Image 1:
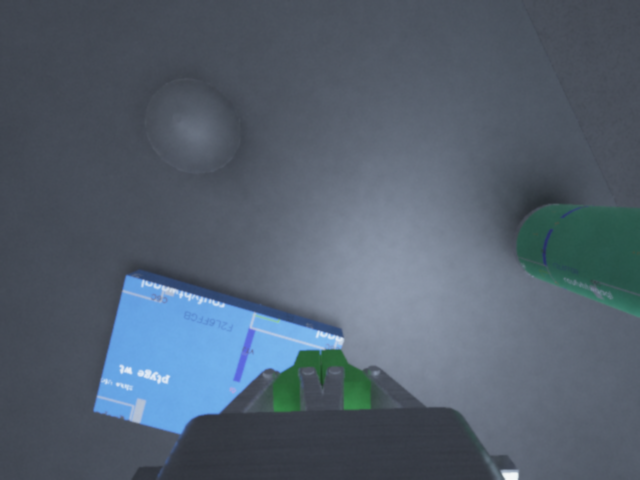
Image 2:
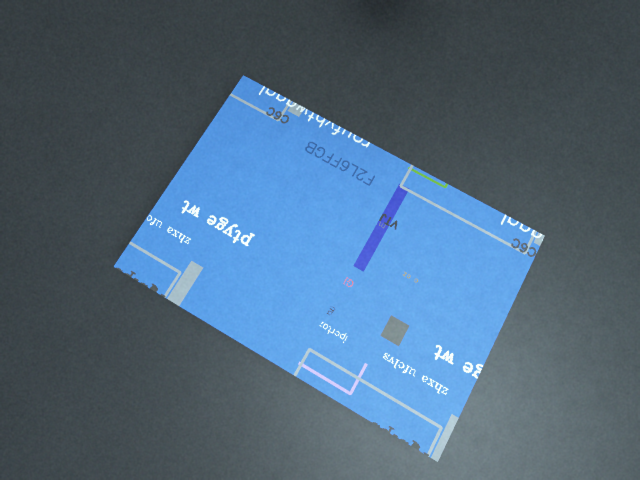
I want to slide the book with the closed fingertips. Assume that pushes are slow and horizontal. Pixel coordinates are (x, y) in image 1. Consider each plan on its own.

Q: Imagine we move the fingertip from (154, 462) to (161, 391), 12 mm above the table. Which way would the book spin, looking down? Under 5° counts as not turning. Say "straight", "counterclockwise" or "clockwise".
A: clockwise

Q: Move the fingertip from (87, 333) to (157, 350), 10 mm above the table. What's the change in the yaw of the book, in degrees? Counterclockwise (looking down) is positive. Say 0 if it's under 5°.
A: 0

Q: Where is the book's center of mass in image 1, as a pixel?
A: (221, 368)

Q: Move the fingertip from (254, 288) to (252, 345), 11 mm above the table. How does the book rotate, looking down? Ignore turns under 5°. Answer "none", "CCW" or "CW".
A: CW

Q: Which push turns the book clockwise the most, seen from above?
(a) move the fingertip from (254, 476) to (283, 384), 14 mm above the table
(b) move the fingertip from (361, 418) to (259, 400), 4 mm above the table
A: (b)

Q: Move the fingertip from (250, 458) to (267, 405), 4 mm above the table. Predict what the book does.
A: It slides, and turns counterclockwise by about 20° (seen from above).

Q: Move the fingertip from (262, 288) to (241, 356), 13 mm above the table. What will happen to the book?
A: It slides, and turns clockwise by about 5° (seen from above).

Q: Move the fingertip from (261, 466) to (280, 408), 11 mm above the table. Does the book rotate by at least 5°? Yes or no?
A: Yes

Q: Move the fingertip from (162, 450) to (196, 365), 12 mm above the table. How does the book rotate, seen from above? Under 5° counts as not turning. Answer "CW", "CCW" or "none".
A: CW
